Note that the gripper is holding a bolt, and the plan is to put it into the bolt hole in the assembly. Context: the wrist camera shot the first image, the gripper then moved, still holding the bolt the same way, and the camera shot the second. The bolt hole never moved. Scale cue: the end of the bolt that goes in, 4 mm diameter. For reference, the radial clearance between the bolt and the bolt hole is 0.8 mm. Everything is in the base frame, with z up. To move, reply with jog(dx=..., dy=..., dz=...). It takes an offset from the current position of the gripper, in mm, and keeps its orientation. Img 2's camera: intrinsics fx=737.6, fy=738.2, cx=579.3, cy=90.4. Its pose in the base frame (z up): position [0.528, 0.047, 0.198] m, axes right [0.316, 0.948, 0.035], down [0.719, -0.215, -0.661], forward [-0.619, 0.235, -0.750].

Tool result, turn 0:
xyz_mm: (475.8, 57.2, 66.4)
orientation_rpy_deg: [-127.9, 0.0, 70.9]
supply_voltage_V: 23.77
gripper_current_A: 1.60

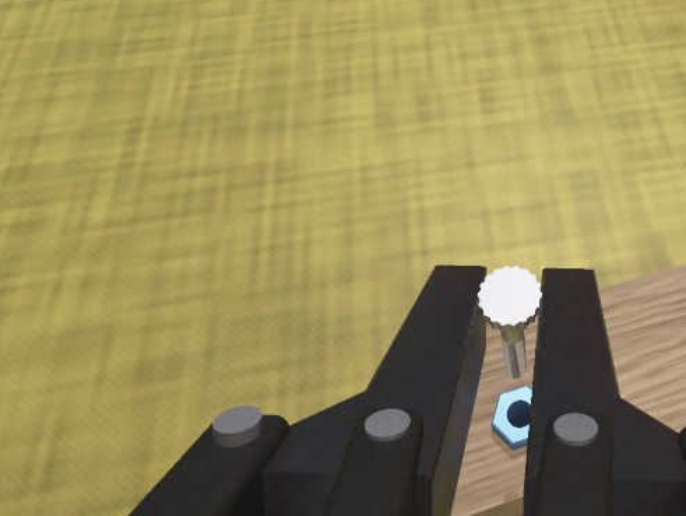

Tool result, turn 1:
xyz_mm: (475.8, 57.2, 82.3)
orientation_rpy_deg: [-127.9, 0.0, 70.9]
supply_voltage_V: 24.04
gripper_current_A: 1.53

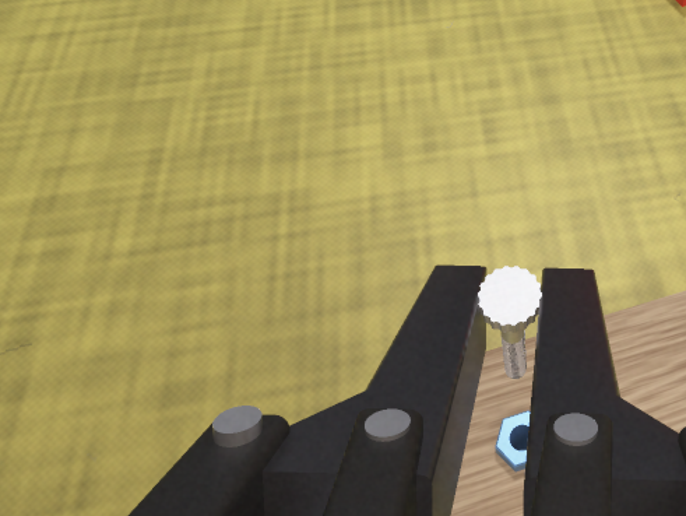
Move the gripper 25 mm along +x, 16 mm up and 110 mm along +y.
jog(dx=25.0, dy=110.0, dz=16.0)
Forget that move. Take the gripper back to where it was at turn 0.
jog(dx=0.0, dy=0.0, dz=-15.9)
